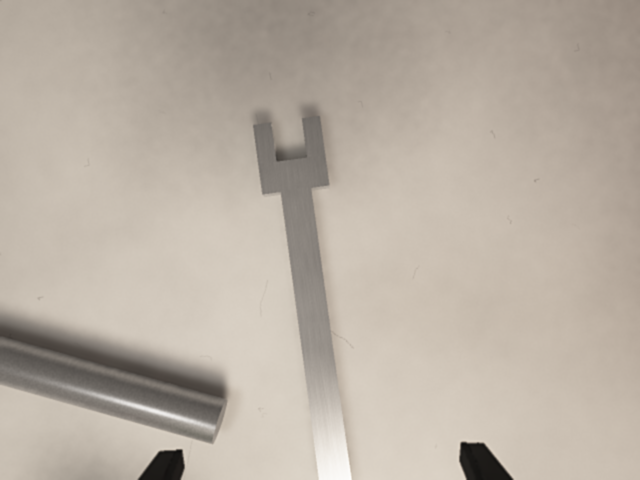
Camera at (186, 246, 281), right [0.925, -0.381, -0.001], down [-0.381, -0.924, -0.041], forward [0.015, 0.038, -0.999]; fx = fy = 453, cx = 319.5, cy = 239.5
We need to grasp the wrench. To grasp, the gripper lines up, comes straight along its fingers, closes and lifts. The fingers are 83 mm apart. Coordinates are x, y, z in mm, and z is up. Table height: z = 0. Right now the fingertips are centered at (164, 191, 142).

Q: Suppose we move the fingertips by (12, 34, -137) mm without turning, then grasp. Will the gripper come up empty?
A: No
